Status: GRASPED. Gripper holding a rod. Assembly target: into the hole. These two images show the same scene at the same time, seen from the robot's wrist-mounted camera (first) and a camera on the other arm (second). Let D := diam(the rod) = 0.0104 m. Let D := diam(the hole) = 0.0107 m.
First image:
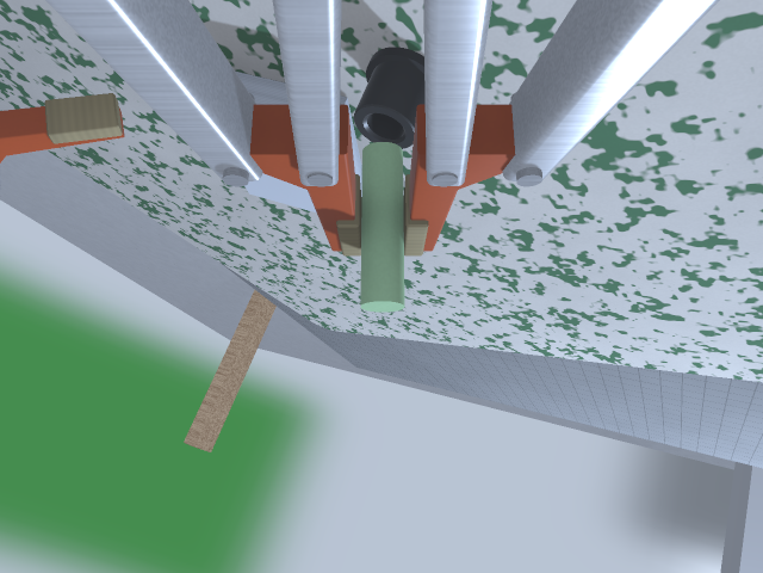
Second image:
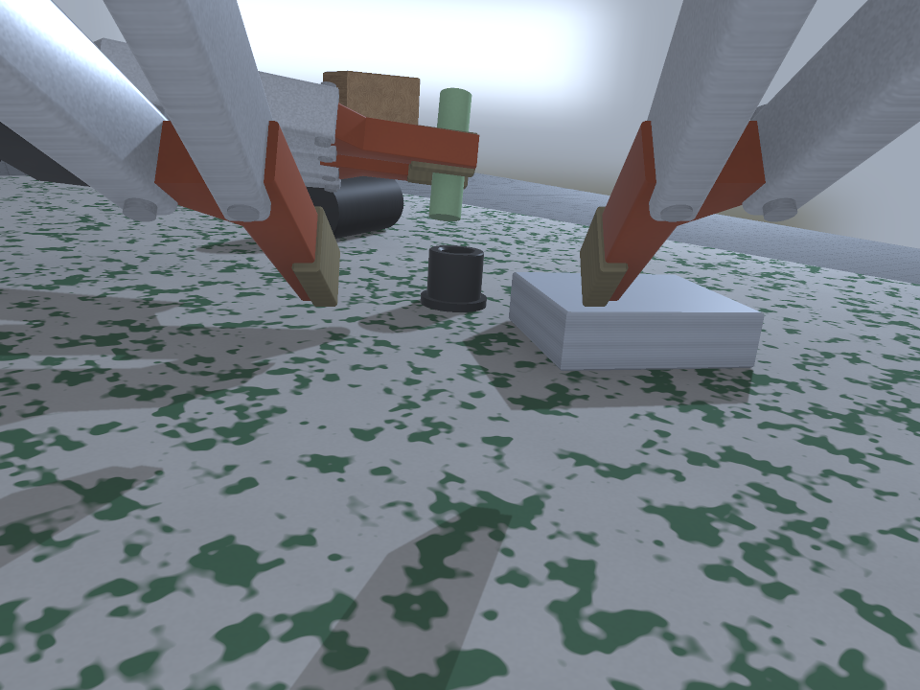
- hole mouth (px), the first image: (384, 128)
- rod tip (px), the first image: (382, 152)
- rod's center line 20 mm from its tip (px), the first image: (382, 225)
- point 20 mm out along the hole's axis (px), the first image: (358, 190)
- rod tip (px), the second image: (444, 217)
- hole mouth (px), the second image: (456, 250)
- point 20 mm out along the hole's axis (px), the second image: (460, 187)
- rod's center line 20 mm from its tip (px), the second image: (450, 157)
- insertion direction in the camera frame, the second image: [-0.06, 0.95, 0.31]
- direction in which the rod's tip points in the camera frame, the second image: [-0.09, 1.00, -0.04]
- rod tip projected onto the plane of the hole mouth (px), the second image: (442, 247)
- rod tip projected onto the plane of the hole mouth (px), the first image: (395, 122)

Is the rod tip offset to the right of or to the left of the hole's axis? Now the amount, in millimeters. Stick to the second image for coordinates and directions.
5 mm left

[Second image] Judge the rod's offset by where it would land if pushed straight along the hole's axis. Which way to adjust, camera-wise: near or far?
Near.

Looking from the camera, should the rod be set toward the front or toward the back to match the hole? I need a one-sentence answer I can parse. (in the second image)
It should be set toward the front.

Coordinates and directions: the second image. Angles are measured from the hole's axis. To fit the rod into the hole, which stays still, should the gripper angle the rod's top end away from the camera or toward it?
Angle the top end 20 degrees toward the camera.

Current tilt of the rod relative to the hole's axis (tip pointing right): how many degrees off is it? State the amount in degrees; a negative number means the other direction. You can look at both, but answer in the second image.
-2

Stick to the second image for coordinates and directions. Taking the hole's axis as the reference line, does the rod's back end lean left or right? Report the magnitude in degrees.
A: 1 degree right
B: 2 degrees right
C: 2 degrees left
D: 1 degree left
B
